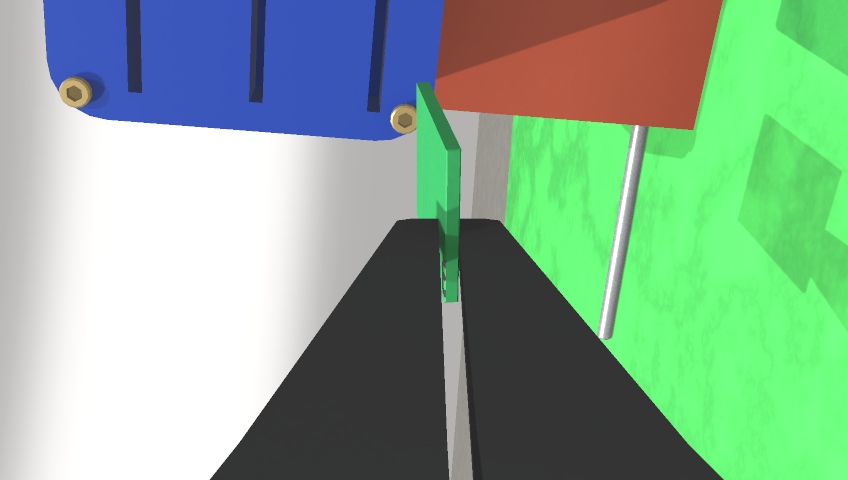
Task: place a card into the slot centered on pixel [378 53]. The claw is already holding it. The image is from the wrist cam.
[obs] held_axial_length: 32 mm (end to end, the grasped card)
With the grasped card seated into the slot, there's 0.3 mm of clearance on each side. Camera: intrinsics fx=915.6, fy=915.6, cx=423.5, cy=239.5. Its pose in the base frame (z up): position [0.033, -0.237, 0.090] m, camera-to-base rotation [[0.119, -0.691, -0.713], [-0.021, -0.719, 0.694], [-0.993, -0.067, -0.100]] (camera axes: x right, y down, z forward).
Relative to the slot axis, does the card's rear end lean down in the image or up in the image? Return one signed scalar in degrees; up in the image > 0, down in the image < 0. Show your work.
Leading end at [422, 149]
30 mm back along its center line: [450, 223]
If it were straight, that would be at [435, 215]
The difference has a component of 8.5 px down in the image
At about 6.46 px/mm, that's 8.5 / 6.46 = 1.3 mm
Its rear end leans asin(1.3 / 30) = 2° that way, so its leading end points up in the image
Answer: -2
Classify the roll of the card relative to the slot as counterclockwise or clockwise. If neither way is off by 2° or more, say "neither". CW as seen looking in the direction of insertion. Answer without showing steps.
Counterclockwise
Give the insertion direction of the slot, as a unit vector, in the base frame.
[-0.38, 0.93, 0.00]
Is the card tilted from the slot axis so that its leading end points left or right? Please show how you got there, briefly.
Leading end at [422, 149]
30 mm back along its center line: [450, 223]
If it were straight, that would be at [435, 215]
The difference has a component of 14.9 px right
At about 6.98 px/mm, that's 14.9 / 6.98 = 2.1 mm
Its rear end leans asin(2.1 / 30) = 4° that way, so its leading end points left
Answer: Left
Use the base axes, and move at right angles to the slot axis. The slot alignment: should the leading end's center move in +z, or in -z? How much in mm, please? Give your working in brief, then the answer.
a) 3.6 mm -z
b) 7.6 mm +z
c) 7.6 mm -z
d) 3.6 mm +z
Move right ≈ -6.7 mm, along [0.09, 0.04, -0.99]
Move down in the image ≈ -9.2 mm, along [-0.92, -0.38, -0.10]
z: -6.7 × -0.99 + -9.2 × -0.1 = 7.6 mm
Answer: b
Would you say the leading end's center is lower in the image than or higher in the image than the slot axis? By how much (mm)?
9.2 mm lower
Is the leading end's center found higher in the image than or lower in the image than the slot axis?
Lower
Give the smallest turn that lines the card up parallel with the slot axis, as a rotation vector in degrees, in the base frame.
[-4, -2, 2]
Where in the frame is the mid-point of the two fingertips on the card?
[447, 229]
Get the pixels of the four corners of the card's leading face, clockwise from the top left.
[416, 82], [428, 81], [428, 212], [416, 213]
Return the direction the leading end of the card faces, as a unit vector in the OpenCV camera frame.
[-0.14, -0.44, 0.89]
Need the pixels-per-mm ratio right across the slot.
5.0
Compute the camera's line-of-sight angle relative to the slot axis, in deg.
12
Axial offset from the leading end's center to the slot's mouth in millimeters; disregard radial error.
Hard to tell from nearly end-on: probably 29 to 49 mm. A side view would settle it.
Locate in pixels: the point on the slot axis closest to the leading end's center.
[382, 97]
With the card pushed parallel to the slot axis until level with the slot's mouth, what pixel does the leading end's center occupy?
[411, 97]
